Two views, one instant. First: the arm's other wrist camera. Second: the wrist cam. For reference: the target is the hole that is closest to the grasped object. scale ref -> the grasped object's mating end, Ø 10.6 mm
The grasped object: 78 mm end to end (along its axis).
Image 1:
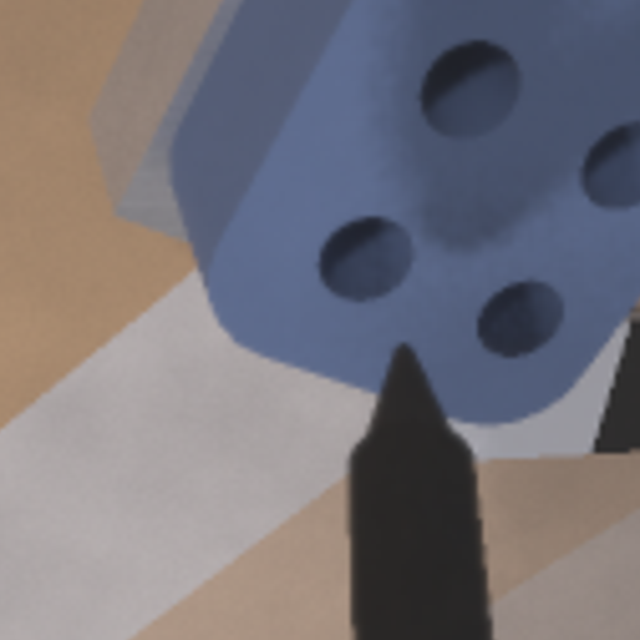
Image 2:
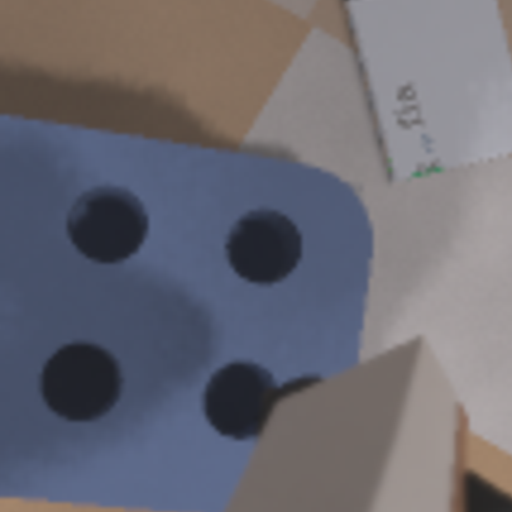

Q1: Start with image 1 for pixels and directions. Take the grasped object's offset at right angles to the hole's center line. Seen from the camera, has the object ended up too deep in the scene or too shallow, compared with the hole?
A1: Too deep
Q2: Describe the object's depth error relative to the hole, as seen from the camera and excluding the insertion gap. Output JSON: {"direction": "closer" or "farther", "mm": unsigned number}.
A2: {"direction": "farther", "mm": 1.6}
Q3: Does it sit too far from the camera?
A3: Yes.
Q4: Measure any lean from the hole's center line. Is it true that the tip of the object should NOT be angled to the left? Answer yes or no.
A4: no
